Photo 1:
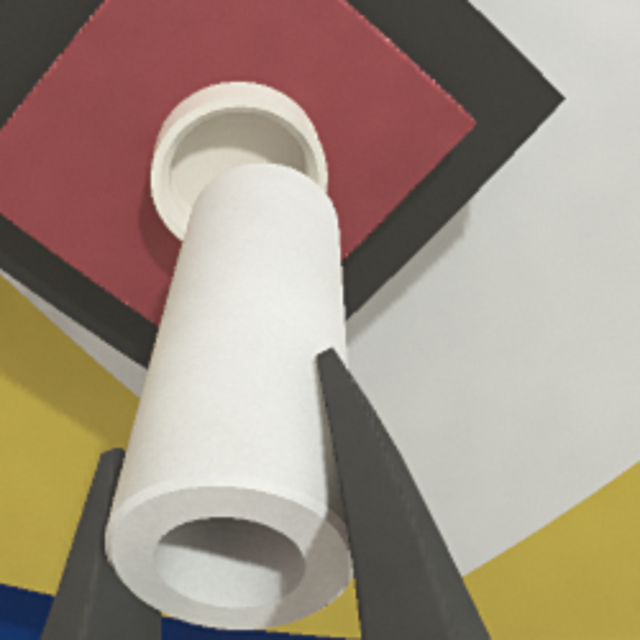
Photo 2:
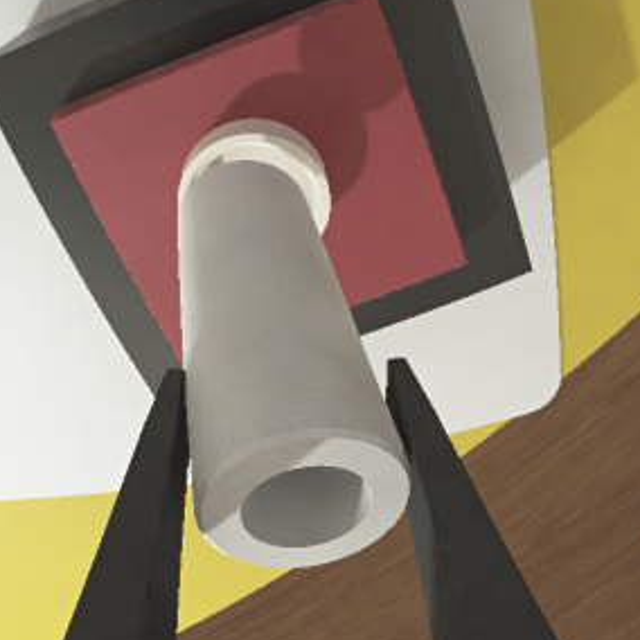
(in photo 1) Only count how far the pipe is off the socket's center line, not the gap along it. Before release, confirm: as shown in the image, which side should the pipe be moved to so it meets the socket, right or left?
Left
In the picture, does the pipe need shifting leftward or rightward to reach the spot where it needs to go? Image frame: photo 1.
It needs shifting leftward.
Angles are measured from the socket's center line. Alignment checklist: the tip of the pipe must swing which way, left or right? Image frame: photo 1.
left
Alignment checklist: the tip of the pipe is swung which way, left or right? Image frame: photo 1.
right
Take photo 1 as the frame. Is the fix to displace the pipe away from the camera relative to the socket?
No
